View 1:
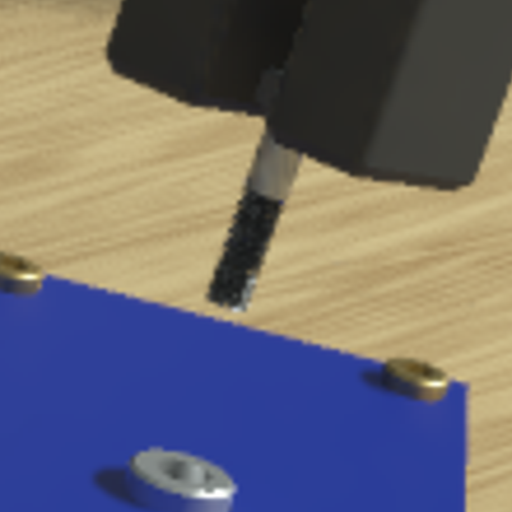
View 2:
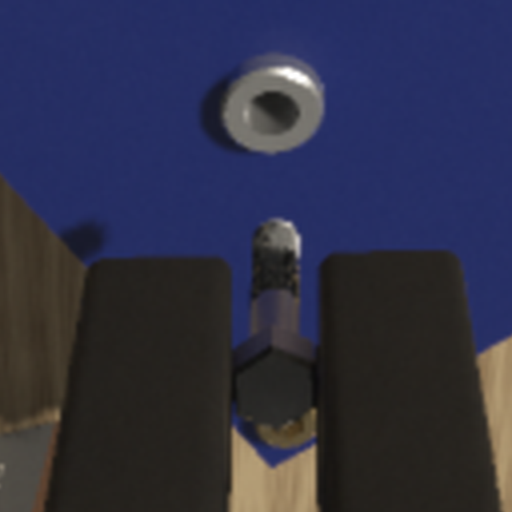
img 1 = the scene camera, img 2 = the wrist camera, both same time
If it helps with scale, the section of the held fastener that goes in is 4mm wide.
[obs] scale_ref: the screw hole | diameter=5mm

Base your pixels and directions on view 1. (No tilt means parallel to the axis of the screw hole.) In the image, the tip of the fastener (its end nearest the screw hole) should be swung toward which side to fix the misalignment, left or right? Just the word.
right

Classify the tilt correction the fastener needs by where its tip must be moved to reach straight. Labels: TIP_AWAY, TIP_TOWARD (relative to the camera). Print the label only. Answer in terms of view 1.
TIP_AWAY
